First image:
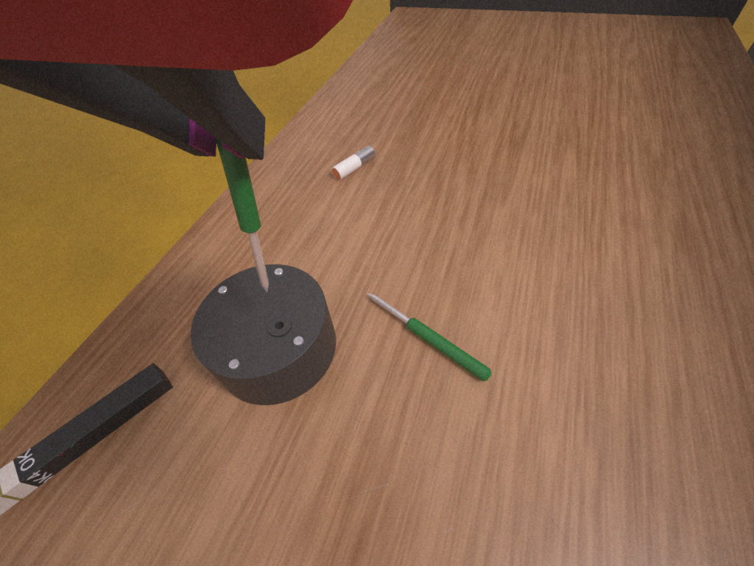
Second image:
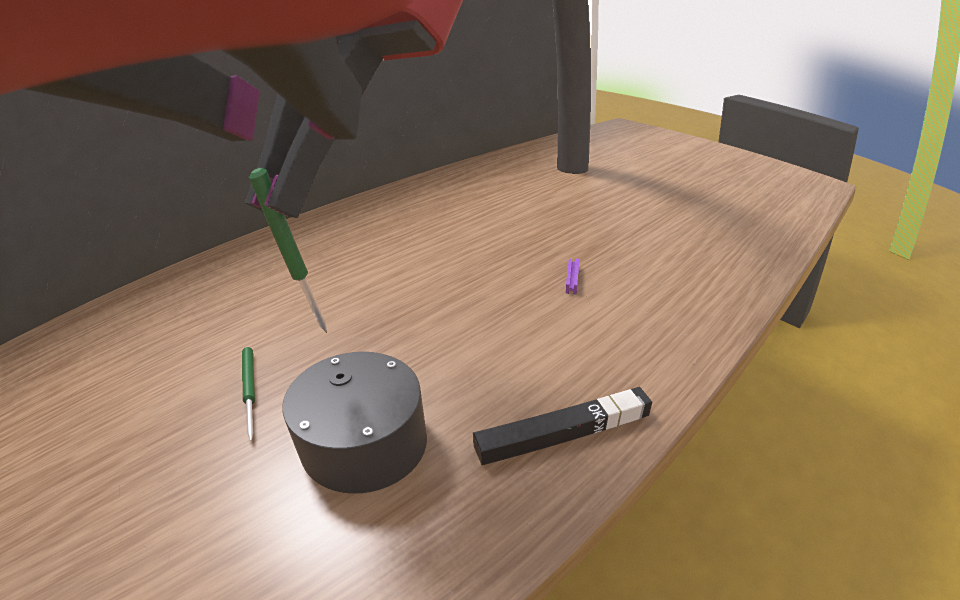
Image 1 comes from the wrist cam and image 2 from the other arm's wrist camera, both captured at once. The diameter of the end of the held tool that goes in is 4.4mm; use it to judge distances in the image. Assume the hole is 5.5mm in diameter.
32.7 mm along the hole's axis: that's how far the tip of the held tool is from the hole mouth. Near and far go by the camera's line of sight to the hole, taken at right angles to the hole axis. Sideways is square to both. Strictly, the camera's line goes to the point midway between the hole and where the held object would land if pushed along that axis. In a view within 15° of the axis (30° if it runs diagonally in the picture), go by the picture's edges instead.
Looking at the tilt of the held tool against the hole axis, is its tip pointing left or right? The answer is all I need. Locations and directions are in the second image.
right
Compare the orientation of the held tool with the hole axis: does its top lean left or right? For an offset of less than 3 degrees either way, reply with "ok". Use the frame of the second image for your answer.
left
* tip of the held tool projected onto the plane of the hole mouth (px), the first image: (283, 324)
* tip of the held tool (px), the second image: (326, 332)
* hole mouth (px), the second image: (340, 376)
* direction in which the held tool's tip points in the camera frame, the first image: [-0.02, 0.73, 0.68]
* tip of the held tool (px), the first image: (266, 292)
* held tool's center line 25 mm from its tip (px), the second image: (310, 299)
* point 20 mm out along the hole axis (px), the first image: (269, 306)
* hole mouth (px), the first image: (279, 325)
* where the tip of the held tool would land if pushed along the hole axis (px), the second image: (336, 375)
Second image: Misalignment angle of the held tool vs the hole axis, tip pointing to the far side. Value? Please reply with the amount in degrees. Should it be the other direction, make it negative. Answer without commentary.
2
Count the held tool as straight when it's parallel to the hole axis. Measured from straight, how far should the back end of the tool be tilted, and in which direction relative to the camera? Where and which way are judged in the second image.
2°, away from the camera
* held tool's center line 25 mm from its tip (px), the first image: (257, 255)
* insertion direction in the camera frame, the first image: [0.07, 0.62, 0.78]
